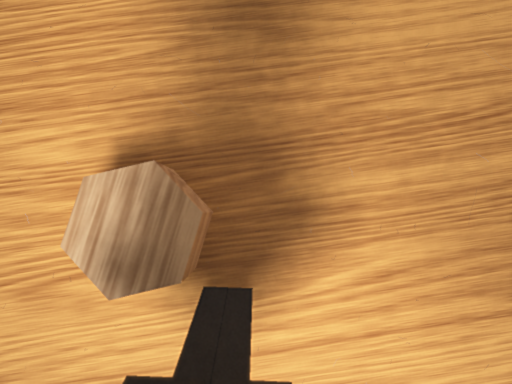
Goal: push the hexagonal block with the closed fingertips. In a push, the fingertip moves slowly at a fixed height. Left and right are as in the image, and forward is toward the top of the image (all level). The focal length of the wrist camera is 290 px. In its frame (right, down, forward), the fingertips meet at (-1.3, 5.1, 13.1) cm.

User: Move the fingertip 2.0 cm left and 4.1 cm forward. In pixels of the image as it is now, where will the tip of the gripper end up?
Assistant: (184, 213)

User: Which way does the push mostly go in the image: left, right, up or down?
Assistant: up

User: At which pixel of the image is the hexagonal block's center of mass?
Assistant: (145, 227)

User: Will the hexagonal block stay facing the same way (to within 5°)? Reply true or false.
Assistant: false

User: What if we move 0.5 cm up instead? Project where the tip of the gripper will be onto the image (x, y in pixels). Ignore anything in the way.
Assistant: (227, 307)

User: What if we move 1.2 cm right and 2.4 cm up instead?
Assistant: (253, 324)

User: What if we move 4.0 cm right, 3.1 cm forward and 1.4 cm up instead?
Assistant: (323, 238)
